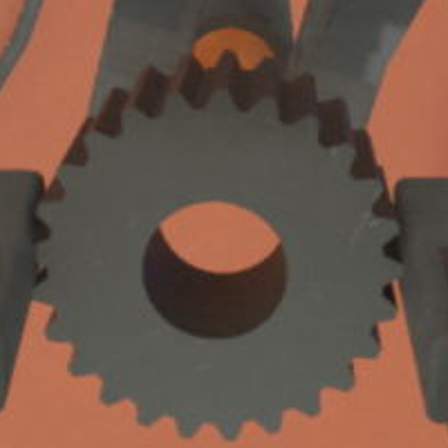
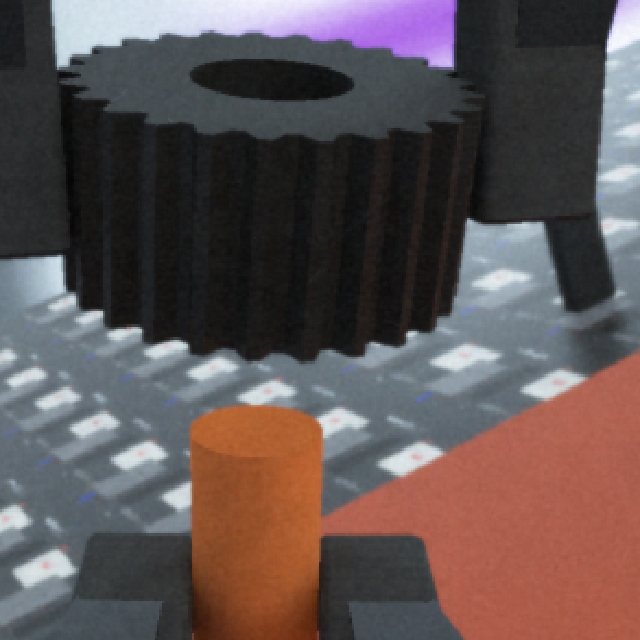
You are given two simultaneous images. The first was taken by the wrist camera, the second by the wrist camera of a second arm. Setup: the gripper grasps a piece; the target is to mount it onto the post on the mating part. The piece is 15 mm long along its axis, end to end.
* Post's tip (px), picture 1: (227, 156)
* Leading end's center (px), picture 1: (222, 212)
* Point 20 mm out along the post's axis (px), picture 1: (223, 246)
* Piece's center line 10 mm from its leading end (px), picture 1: (217, 250)
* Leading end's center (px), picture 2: (259, 277)
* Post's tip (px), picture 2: (256, 430)
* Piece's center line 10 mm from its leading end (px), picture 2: (267, 147)
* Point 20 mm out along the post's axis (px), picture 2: (258, 179)
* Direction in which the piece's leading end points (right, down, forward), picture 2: [-0.05, 0.85, 0.52]
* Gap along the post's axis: 12.5 mm
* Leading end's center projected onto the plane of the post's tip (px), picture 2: (258, 428)
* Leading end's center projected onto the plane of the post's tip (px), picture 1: (224, 158)

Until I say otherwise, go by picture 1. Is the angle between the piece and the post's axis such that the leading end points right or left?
Right

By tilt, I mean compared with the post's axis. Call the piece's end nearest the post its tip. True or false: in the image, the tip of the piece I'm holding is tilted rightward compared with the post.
True

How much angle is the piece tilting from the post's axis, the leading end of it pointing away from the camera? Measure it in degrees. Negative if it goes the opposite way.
+6.1

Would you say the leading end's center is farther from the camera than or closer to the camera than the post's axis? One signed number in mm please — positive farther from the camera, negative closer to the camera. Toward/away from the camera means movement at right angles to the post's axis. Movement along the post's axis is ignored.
+0.3
